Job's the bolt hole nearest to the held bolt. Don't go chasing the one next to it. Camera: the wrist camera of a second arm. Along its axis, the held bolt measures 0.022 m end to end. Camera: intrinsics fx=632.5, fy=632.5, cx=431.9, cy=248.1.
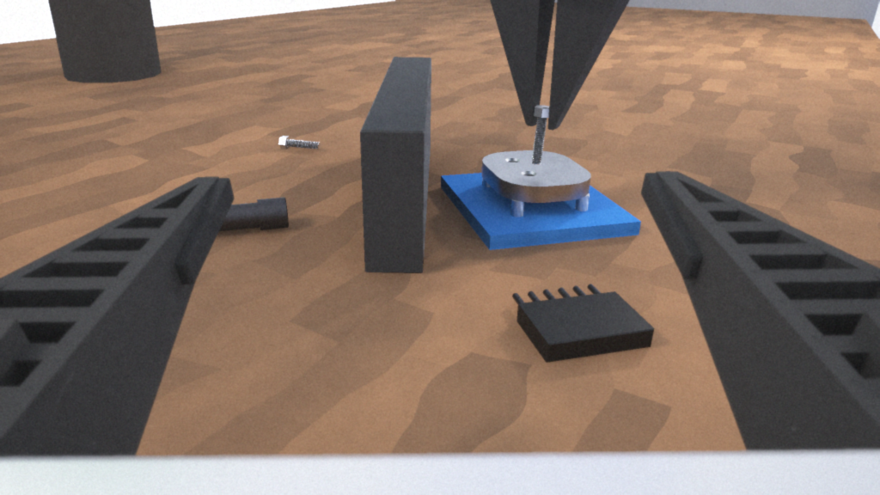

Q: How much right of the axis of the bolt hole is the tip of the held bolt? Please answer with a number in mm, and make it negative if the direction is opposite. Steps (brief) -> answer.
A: Tip at (536, 163), bolt hole at (529, 173)
Gap along the axis ≈ 4.7 mm
Pushed straight in, it lands at (535, 174)
Its miss has a component of 6.1 px right
Scale that way ≈ 2.54 px/mm
Offset = 6.1 / 2.54 = 2.4 mm
=> +2.4
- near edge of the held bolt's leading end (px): (536, 164)
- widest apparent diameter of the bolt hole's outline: 12 px
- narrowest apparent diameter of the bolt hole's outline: 4 px
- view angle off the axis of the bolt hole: 72°
